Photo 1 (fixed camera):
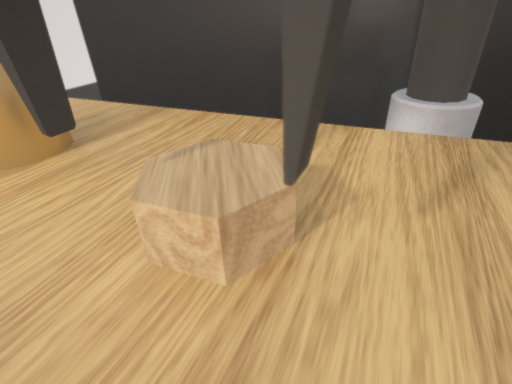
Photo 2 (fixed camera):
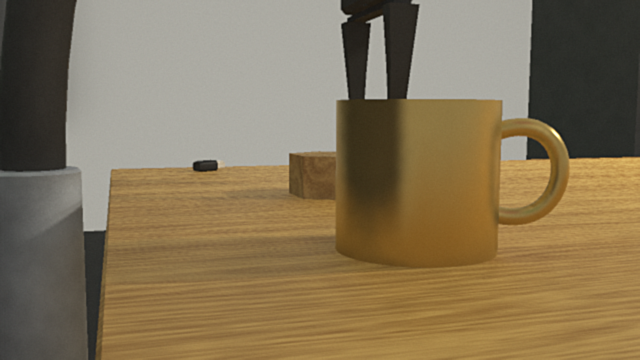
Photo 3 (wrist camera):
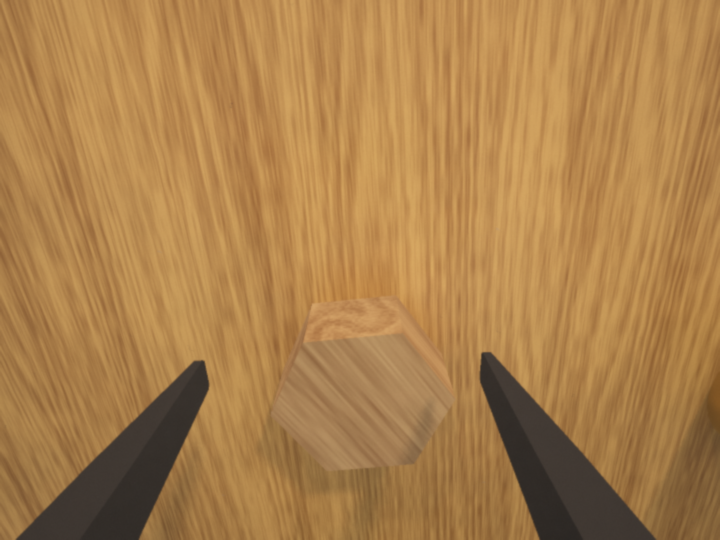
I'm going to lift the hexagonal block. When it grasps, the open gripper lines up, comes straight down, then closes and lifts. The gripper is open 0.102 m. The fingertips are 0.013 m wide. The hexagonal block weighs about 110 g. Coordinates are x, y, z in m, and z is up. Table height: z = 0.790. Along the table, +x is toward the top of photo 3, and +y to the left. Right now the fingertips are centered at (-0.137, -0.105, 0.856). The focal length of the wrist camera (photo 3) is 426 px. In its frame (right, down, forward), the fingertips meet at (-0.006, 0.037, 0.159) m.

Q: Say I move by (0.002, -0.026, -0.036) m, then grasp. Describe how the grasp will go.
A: A finger catches its edge, and pushes it aside.

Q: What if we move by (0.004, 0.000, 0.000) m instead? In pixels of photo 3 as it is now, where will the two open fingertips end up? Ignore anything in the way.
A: (205, 364) and (481, 356)

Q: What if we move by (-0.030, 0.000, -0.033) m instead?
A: (238, 384) and (454, 378)

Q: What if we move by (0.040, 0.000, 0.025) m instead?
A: (159, 307) and (517, 296)

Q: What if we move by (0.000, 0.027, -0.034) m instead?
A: (172, 326) and (399, 319)
